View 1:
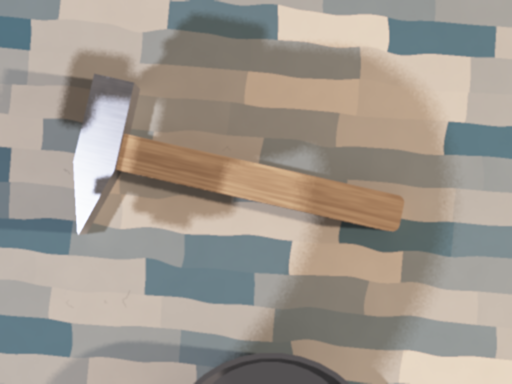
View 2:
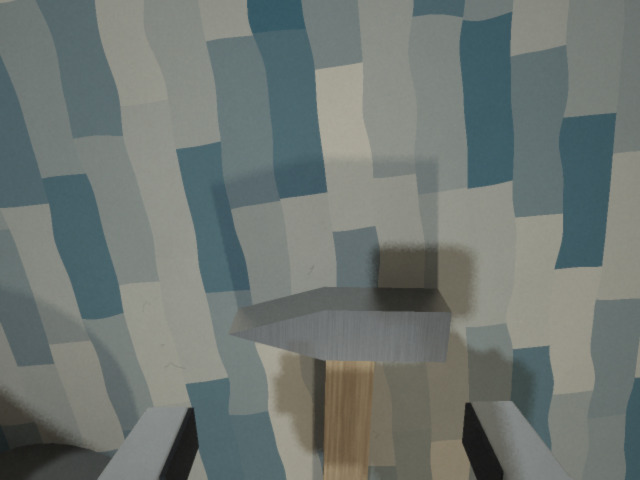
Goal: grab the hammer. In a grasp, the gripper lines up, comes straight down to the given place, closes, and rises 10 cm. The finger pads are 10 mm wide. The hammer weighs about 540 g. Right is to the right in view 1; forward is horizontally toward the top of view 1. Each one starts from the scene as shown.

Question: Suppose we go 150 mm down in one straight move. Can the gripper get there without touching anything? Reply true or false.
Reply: false

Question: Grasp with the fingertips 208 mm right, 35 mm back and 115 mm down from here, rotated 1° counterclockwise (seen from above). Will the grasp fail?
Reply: Yes

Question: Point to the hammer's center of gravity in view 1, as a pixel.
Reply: (120, 147)
